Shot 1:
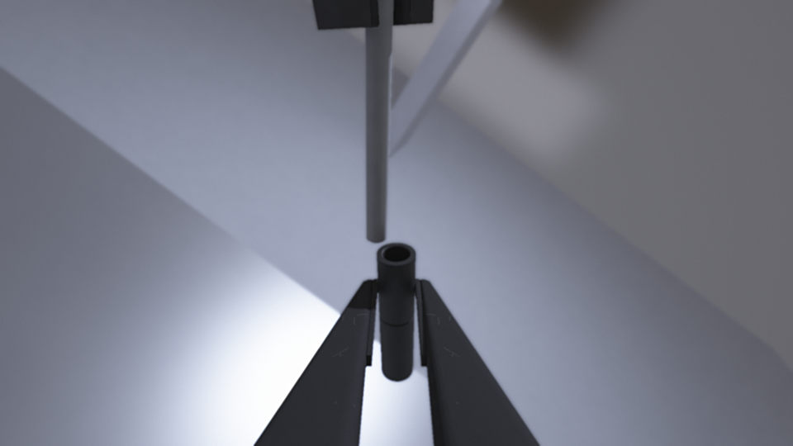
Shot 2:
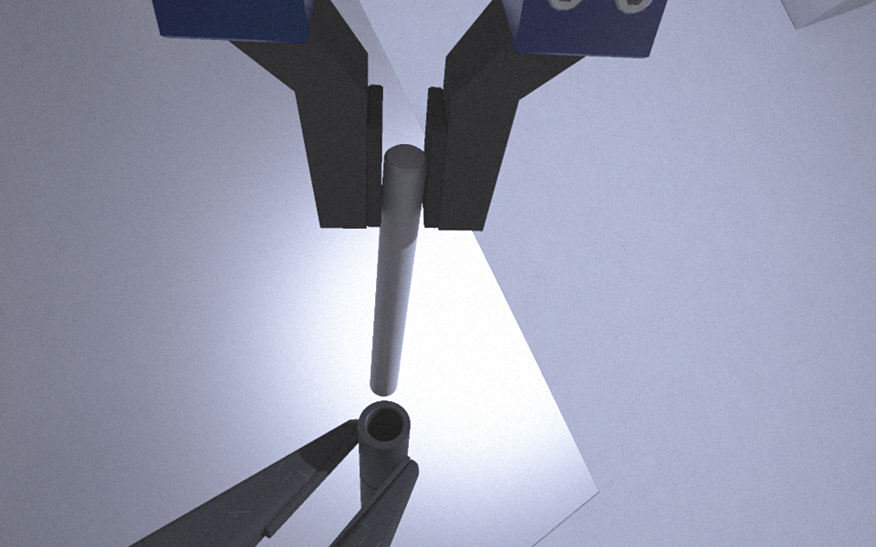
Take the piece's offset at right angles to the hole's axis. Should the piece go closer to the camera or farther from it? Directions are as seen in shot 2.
Closer
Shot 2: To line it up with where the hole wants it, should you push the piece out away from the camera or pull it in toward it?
Pull in
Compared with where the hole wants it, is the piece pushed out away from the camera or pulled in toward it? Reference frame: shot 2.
Pushed out
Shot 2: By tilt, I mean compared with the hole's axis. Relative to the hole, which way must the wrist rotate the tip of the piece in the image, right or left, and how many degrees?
Right, 2.0 degrees
